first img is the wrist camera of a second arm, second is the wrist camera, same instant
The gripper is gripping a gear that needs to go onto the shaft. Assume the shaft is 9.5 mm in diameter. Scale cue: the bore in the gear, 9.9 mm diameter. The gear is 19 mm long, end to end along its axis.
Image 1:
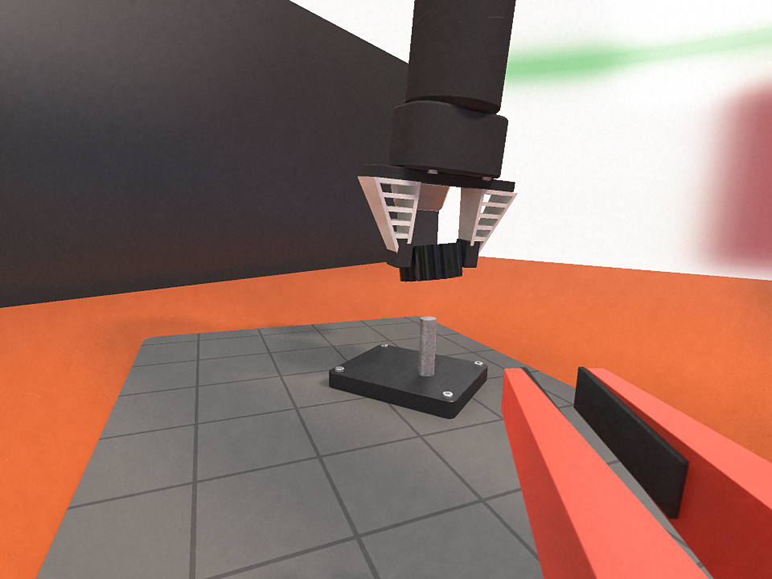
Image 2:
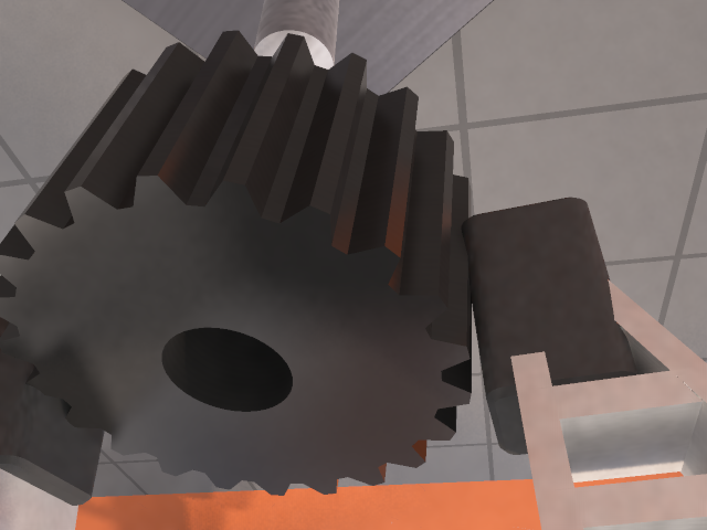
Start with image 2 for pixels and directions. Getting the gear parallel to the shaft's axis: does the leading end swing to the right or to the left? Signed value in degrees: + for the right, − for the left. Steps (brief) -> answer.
Leading end at (278, 212)
10 mm back along its center line: (254, 287)
If it were straight, that would be at (267, 297)
The difference has a component of 13.9 px to the left
At about 12.01 px/mm, that's 13.9 / 12.01 = 1.2 mm
Its rear end leans asin(1.2 / 10) = 7° that way, so its leading end points to the right
Answer: -7
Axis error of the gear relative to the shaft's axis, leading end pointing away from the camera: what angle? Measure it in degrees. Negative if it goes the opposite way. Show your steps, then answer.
If it were straight, the gear would be seen about 46° from end-on
It's seen about 41° from end-on
Its rear end leans 46 - 41 = 5° nearer to the camera, so its leading end points further from the camera
Answer: 5
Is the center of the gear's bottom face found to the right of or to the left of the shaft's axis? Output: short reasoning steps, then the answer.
Leading end at (278, 212), shaft at (292, 67)
Gap along the axis ≈ 23.5 mm
Pushed straight on, it lands at (299, 66)
Its miss has a component of 6.2 px to the right
Scale that way ≈ 8.71 px/mm
Offset = 6.2 / 8.71 = 0.7 mm
Answer: Right
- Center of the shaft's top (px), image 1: (428, 318)
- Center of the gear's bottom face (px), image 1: (431, 278)
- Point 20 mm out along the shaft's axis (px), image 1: (429, 284)
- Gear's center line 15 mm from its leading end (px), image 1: (429, 252)
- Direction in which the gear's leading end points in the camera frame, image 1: [0.10, 0.99, 0.08]
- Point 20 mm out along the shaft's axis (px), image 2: (274, 187)
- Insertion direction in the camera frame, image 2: [0.04, -0.76, 0.65]
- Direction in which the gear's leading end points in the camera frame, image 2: [0.13, -0.68, 0.72]
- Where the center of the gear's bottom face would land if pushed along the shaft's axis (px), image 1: (429, 318)
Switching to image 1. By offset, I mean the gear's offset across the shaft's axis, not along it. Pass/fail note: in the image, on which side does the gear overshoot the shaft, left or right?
Right
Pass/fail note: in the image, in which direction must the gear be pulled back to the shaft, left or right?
Left
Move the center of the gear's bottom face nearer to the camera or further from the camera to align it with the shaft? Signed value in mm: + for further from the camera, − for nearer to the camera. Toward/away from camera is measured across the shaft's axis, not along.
-0.4
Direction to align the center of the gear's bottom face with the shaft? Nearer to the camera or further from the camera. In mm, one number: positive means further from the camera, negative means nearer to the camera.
-0.4
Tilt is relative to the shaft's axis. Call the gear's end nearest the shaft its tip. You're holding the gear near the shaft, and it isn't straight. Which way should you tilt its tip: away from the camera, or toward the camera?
away
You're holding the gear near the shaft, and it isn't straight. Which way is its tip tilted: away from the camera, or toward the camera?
toward
